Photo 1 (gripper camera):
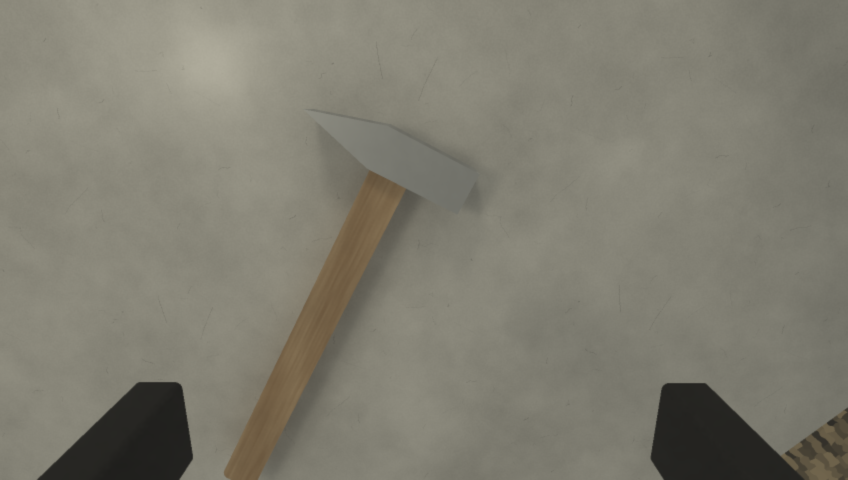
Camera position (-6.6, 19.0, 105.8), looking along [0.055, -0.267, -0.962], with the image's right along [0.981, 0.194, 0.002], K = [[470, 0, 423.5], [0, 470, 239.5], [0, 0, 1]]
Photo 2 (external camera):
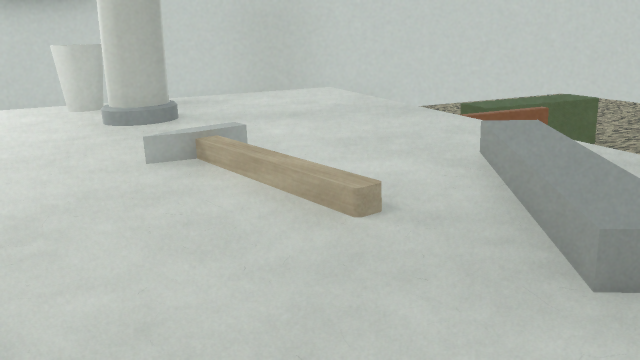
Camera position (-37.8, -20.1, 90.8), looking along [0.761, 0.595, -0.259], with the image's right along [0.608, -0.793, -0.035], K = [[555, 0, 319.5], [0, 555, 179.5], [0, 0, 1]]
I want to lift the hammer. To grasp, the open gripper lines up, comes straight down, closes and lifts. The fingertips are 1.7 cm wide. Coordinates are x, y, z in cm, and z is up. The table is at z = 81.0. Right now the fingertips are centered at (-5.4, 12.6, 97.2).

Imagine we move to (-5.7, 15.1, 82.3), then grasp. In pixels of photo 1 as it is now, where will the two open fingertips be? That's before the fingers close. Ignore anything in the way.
(326, 188) and (525, 188)

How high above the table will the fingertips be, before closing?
1.3 cm

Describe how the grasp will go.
It's held firmly, and lifts cleanly.
